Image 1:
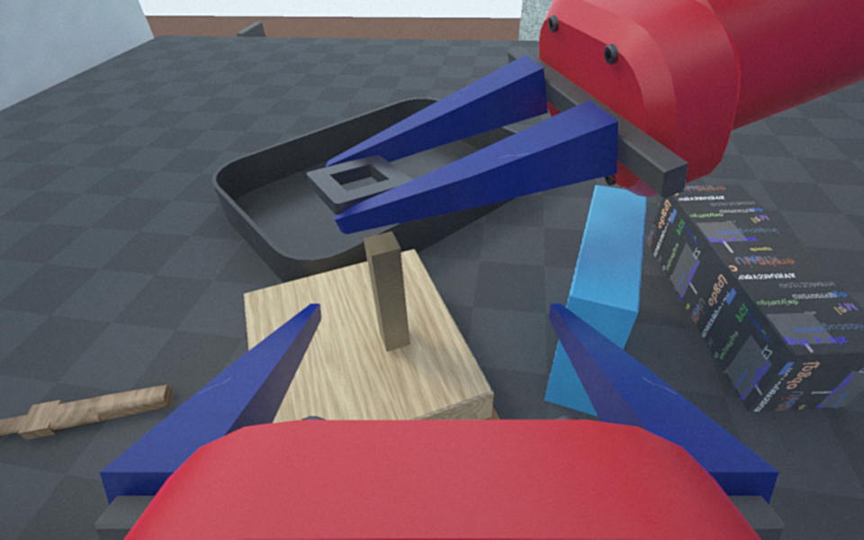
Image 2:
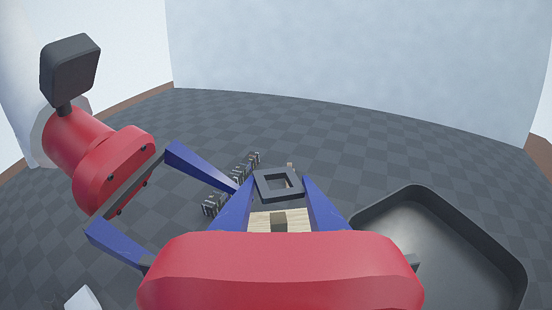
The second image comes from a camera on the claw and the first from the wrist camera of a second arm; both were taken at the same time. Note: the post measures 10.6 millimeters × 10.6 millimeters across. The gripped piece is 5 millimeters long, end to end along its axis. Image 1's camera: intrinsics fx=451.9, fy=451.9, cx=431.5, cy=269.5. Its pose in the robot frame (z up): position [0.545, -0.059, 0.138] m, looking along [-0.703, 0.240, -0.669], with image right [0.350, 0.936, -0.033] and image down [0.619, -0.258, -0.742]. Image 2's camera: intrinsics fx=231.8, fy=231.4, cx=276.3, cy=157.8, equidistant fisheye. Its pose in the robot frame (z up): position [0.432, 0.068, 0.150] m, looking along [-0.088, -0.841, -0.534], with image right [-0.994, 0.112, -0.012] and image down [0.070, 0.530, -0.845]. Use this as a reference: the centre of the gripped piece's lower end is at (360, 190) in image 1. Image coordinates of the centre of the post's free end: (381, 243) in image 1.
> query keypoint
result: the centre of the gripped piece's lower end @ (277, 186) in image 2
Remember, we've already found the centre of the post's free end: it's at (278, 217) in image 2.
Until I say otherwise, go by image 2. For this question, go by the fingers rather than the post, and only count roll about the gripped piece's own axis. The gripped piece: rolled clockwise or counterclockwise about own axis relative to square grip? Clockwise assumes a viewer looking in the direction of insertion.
counterclockwise
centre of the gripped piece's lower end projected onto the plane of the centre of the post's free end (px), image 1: (369, 246)
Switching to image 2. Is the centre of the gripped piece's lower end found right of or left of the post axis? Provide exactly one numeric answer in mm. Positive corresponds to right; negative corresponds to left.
-0.3
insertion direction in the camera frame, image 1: [0.03, 0.74, 0.67]
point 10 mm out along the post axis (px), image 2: (278, 206)
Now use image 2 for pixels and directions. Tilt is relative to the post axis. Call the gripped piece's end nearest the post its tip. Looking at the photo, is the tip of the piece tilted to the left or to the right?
To the left.
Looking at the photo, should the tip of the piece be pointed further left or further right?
It should be pointed further right.
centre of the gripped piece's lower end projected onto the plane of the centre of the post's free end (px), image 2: (277, 213)
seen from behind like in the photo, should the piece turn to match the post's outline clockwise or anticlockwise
clockwise
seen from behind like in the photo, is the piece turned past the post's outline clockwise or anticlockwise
anticlockwise
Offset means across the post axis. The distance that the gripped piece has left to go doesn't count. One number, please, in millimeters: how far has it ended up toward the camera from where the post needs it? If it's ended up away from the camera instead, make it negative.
-4.3 mm
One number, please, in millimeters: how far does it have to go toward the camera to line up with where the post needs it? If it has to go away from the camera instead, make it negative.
+4.3 mm
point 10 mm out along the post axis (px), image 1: (378, 220)
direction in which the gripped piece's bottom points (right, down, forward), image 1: [0.03, 0.80, 0.59]
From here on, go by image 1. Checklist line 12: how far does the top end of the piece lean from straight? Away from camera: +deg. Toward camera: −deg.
6°
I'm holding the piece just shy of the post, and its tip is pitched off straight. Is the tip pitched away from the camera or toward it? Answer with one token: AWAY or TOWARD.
TOWARD
